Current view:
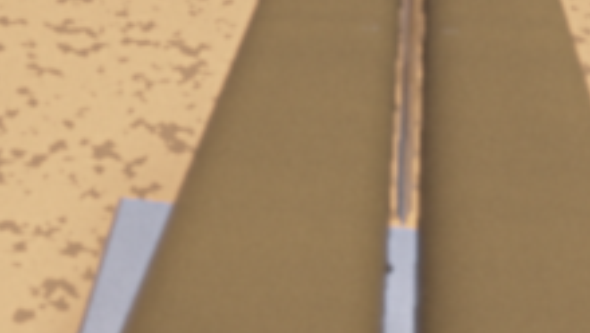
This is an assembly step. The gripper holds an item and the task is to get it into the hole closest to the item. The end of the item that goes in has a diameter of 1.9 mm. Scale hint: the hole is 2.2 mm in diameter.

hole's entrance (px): (383, 267)
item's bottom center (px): (403, 226)
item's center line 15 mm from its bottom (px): (407, 122)
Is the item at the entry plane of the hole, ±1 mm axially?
no
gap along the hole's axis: 7.6 mm
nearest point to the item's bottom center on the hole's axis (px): (394, 214)
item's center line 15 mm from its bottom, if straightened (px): (426, 114)
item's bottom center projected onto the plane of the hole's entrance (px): (391, 279)
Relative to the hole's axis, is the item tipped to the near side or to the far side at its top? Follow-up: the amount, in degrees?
7 degrees to the near side
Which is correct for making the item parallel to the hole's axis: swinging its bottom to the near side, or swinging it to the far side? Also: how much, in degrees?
7 degrees to the near side
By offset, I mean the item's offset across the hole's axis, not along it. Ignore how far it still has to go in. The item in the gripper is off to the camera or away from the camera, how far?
To the camera, 1.5 mm.
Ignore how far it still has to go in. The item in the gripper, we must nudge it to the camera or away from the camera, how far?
Away from the camera, 1.5 mm.
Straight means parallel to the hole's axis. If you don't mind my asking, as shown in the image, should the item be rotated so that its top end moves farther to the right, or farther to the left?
Its top end should move 7° farther to the right.
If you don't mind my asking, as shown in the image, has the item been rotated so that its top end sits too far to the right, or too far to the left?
Its top end sits 7° too far to the left.
